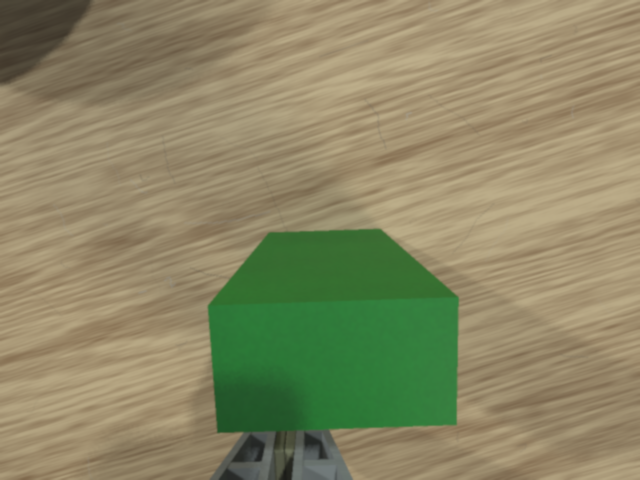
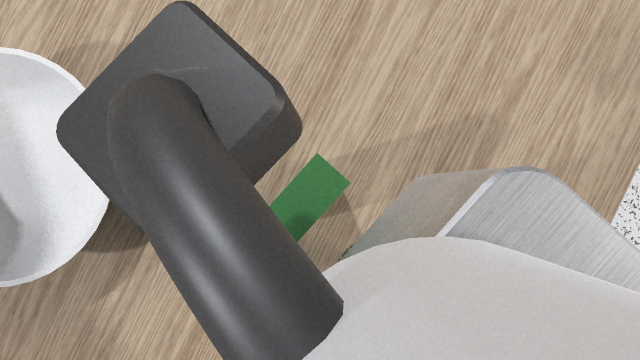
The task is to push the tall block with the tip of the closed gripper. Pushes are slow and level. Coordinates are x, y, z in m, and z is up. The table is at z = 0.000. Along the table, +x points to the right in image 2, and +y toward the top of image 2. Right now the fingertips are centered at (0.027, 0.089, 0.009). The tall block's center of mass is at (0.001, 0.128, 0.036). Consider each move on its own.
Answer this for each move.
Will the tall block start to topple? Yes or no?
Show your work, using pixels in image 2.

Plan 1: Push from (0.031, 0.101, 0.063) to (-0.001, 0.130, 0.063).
Center of mass: (309, 195)
Path: (374, 257) to (302, 193)
The push is 0.063 m up, and the edge of the base is 0.009 m past the center of mass.
Tipping takes table friction over about 0.1, and most tables have more.
Answer: Yes

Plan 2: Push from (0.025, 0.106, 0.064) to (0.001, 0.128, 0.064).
Center of mass: (309, 195)
Path: (362, 247) to (307, 197)
The push is 0.064 m up, and the edge of the base is 0.009 m past the center of mass.
Tipping takes table friction over about 0.1, and most tables have more.
Answer: Yes
